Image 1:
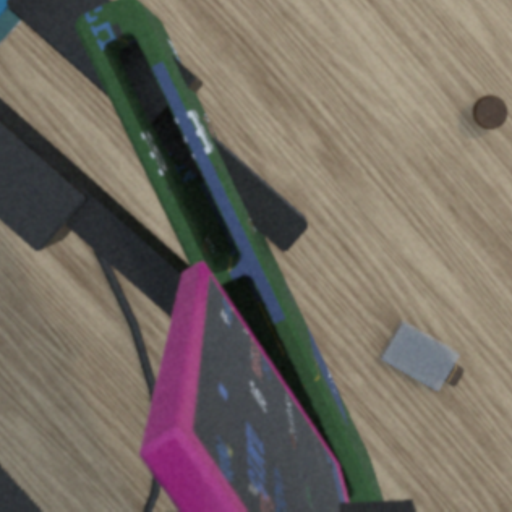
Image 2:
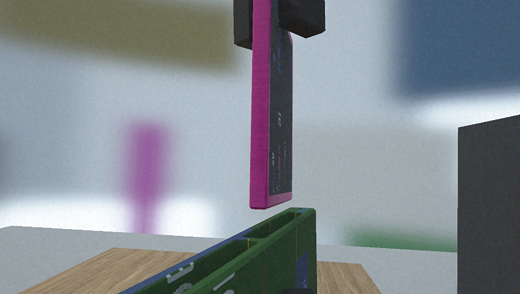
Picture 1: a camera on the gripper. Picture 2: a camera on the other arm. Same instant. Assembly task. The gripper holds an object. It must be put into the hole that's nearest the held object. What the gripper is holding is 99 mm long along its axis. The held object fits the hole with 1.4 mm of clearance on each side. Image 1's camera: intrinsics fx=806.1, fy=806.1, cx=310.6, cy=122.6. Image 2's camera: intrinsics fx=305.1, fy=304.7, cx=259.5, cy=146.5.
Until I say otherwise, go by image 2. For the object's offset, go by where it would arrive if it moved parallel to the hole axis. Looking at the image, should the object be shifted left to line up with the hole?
No
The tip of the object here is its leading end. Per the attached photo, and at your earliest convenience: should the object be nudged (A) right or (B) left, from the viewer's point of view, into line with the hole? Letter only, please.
A
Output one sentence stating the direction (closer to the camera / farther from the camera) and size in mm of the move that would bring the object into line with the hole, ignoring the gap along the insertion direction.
Move it 12.4 mm farther from the camera.
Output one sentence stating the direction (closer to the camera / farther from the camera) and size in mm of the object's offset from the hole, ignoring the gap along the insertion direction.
The object is 12.4 mm closer to the camera.
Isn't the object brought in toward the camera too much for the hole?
Yes
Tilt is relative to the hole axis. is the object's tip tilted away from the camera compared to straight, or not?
no
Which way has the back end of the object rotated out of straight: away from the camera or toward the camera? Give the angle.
Away from the camera, 3.4°
